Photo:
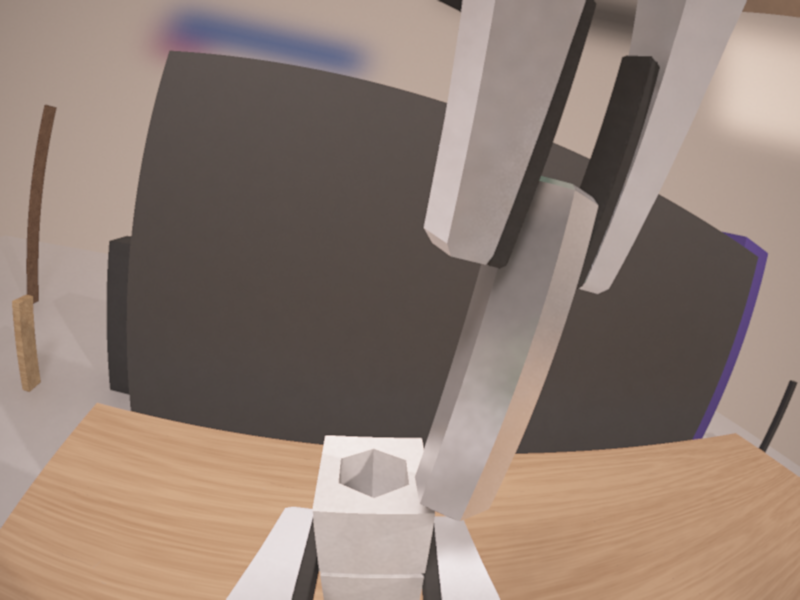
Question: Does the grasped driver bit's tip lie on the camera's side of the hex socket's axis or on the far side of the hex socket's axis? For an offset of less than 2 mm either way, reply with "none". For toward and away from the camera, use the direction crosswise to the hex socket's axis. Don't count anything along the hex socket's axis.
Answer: Camera's side

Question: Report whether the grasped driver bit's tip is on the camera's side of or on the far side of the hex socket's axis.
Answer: Camera's side

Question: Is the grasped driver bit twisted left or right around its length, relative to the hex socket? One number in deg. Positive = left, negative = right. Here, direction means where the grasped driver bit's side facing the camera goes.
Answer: -1

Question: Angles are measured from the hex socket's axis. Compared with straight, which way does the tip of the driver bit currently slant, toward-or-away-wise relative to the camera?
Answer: Toward the camera

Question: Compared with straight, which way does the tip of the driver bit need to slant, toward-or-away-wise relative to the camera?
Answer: Away from the camera

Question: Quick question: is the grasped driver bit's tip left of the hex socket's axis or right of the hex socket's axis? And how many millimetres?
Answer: Right, 10 mm

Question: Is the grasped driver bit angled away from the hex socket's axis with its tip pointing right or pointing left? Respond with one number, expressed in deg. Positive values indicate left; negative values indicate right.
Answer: 10

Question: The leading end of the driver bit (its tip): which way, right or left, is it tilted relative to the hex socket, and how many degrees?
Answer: Left, 10°

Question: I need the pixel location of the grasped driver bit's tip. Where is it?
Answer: (449, 497)

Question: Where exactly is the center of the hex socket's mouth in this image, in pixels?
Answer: (373, 471)

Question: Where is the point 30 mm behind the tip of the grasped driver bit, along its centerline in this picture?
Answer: (534, 252)

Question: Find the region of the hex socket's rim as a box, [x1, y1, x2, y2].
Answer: [338, 449, 408, 496]

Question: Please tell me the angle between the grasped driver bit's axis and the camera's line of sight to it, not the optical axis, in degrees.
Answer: 53 deg

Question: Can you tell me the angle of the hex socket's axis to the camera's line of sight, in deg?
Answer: 49 deg

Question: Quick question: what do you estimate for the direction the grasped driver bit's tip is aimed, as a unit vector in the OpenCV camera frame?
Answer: [-0.25, 0.95, 0.19]

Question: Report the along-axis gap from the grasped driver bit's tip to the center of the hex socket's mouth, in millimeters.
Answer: 1 mm

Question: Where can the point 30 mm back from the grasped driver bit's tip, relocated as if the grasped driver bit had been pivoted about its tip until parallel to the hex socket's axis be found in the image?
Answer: (484, 243)

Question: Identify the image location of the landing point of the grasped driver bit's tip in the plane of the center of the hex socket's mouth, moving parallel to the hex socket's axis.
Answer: (448, 502)
